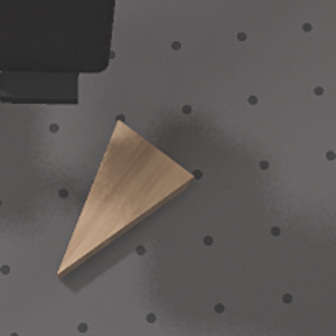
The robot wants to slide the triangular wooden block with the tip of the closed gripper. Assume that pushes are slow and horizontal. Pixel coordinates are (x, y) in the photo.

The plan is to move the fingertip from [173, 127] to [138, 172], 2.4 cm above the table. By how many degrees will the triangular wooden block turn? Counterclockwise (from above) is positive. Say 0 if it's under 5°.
0
